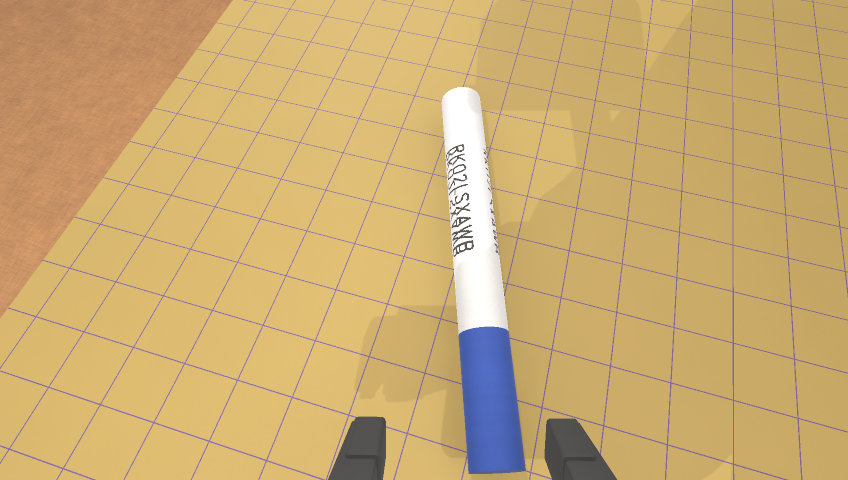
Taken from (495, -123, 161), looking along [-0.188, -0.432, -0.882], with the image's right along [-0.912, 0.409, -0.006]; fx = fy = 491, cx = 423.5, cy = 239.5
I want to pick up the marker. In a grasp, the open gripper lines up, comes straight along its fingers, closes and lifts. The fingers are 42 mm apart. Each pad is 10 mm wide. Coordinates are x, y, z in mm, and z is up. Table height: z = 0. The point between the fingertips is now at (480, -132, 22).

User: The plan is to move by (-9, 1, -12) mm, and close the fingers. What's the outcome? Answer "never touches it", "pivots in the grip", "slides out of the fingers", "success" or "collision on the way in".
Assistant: success

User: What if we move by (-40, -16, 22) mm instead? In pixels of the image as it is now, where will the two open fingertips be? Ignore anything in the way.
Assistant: (502, 295) and (667, 296)

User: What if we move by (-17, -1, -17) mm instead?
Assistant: (439, 417) and (578, 418)

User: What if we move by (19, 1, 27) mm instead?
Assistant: (292, 468) and (495, 470)
